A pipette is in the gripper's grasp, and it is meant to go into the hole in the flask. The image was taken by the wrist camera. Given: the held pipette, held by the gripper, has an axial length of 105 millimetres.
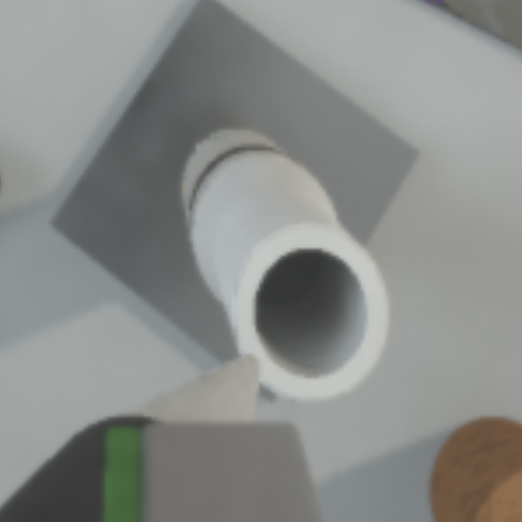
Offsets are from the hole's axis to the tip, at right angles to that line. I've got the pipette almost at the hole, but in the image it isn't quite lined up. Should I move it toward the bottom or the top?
bottom
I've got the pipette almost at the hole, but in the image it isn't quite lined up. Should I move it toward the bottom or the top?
bottom
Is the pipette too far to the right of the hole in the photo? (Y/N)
N
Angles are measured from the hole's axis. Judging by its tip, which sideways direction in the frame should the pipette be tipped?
Left
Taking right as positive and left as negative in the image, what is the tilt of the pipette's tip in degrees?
11.4°
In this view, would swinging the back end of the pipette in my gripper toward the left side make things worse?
Yes
